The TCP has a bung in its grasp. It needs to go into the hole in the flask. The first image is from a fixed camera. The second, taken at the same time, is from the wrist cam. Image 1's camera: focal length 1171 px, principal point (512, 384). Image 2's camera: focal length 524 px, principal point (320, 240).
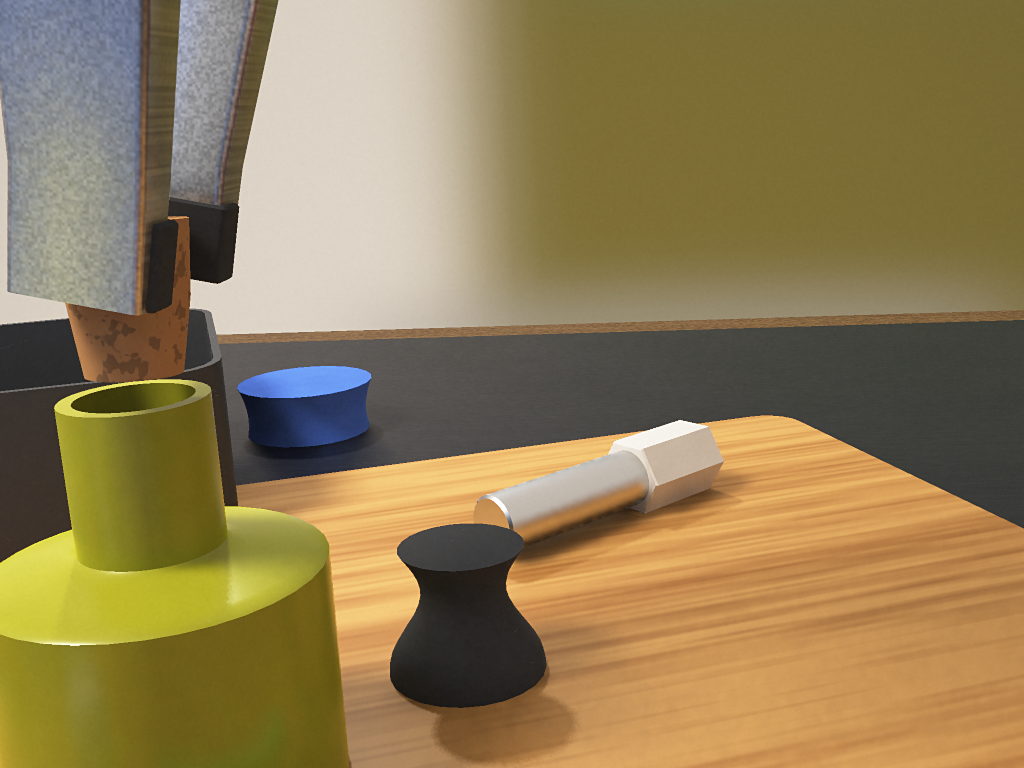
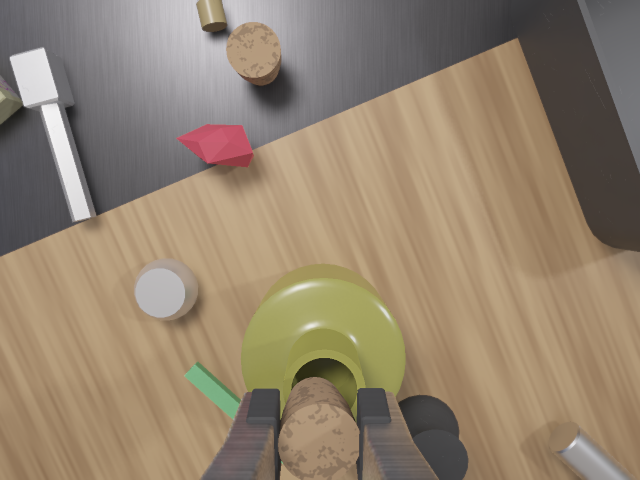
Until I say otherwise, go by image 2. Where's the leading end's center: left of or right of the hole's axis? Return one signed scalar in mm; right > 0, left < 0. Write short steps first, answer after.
Leading end at (314, 402), hole at (324, 390)
Gap along the axis ≈ 5.1 mm
Pushed straight in, it lands at (314, 396)
Its miss has a component of 9.7 px left
Scale that way ≈ 3.04 px/mm
Offset = 9.7 / 3.04 = 3.2 mm
Final answer: -3.2

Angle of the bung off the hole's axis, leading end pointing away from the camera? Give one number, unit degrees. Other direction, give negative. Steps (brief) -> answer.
If it were straight, the bung would be seen about 22° from end-on
It's seen about 23° from end-on
Its back end leans 23 - 22 = 1° farther from the camera, so its leading end points closer to the camera
Final answer: -1

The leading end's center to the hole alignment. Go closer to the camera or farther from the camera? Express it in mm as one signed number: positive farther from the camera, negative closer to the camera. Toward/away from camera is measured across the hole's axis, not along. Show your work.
Image 2: leading end at (314, 402), hole at (324, 390)
Image 1: leading end at (134, 373), hole at (134, 397)
Let g be the gap along the axis, d the offset away from image 2's camera, and s the offset to the right in image 2
s ≈ -3.2 mm
In image 2 it looks 3.8 mm out along the axis: 0.35 g + 0.94 d + 0.02 s = 3.8
In image 1 it looks 4.1 mm out along the axis: 0.98 g - 0.09 d + 0.2 s = 4.1
Solving: g = 5.0 mm, d = 2.2 mm
Final answer: -2.2

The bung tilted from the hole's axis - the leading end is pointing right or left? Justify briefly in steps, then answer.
Leading end at (314, 402)
20 mm back along its center line: (318, 431)
If it were straight, that would be at (313, 430)
The difference has a component of 4.3 px right
At about 3.56 px/mm, that's 4.3 / 3.56 = 1.2 mm
Its back end leans asin(1.2 / 20) = 3° that way, so its leading end points left
Final answer: Left
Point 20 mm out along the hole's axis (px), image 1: (119, 288)
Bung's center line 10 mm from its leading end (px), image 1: (130, 317)
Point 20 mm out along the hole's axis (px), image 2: (325, 415)
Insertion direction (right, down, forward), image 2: [0.00, -0.08, 1.00]
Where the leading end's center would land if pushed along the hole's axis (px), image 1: (138, 401)

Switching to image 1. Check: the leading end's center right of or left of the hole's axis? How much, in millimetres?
Right, 0.6 mm

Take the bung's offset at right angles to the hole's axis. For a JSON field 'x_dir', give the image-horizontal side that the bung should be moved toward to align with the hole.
left

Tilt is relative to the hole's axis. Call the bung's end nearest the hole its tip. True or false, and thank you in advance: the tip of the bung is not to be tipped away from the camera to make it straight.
False
